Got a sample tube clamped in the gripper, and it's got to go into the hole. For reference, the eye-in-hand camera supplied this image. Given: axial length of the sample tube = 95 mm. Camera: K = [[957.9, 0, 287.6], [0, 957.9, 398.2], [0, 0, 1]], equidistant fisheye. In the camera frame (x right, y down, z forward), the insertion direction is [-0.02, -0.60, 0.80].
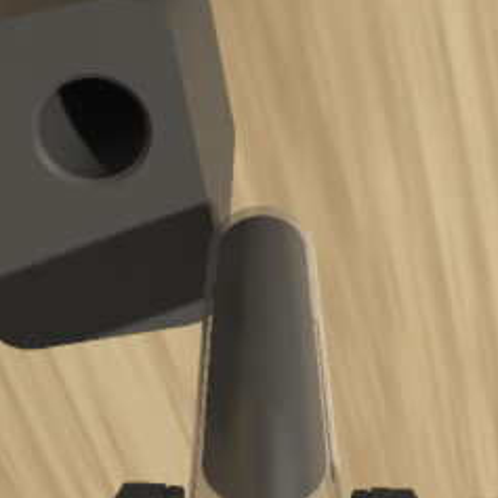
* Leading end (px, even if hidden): (261, 250)
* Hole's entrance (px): (90, 131)
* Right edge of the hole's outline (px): (144, 141)
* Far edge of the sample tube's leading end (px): (251, 291)
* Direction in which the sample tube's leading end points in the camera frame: [-0.03, -0.60, 0.80]
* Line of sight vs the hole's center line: 23 deg
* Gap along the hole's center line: 6.6 mm
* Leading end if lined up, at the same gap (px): (84, 146)
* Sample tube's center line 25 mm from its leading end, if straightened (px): (261, 334)
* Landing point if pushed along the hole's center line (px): (261, 232)
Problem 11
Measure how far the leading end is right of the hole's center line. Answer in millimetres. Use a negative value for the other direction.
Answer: 30.7
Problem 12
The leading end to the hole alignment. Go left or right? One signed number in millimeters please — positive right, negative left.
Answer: -30.7
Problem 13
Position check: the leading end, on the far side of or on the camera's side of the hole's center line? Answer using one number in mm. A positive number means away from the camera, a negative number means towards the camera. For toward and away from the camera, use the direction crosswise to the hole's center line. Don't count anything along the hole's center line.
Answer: 12.5
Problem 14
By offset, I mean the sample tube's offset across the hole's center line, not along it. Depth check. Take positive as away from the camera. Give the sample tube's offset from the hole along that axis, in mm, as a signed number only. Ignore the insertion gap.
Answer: +12.5
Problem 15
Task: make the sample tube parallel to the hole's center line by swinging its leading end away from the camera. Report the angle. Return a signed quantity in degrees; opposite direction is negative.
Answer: 0
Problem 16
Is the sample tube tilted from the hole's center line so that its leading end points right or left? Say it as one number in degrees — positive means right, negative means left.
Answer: 0
